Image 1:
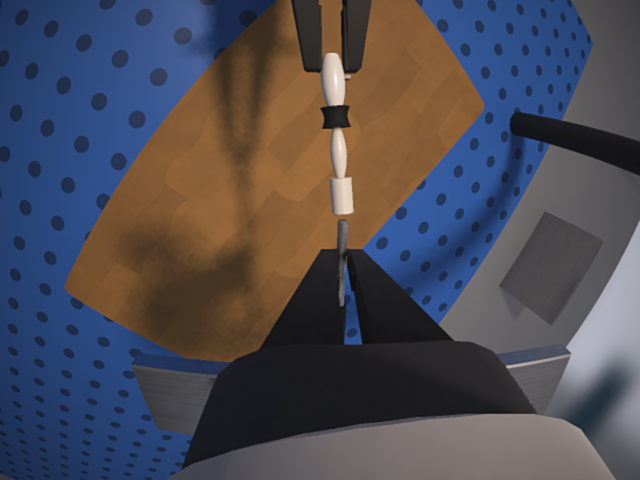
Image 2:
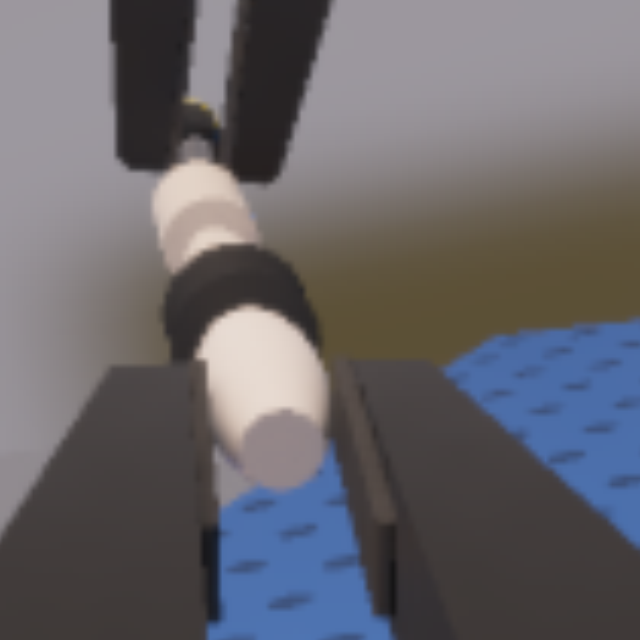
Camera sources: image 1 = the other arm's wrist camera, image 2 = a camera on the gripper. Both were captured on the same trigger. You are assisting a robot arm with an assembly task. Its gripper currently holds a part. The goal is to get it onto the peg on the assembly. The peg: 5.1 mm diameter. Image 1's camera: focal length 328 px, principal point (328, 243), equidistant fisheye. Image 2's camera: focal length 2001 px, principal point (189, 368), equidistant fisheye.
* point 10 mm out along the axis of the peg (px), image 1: (343, 201)

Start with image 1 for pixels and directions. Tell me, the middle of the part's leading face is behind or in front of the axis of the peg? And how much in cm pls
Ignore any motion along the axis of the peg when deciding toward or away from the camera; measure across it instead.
behind, 0.15 cm
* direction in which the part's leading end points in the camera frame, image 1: [0.08, 0.96, 0.28]
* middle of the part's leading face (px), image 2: (197, 205)

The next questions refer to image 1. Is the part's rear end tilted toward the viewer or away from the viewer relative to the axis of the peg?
away

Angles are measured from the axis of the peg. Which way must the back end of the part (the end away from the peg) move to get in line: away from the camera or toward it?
Toward it
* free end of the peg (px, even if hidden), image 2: (198, 189)
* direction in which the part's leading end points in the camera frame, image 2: [-0.08, -0.33, 0.94]

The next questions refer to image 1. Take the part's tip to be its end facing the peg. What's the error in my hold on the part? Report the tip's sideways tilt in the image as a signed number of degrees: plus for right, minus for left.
6°

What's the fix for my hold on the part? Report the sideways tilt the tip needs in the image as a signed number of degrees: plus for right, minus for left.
-6°
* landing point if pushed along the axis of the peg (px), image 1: (342, 219)
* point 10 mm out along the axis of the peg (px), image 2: (199, 198)
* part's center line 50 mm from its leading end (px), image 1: (335, 113)

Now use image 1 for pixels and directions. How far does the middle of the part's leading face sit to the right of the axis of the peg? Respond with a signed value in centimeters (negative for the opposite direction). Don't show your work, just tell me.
-0.02
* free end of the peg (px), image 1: (342, 220)
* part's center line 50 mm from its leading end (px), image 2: (242, 335)
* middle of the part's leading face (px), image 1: (342, 212)
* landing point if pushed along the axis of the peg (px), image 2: (197, 201)
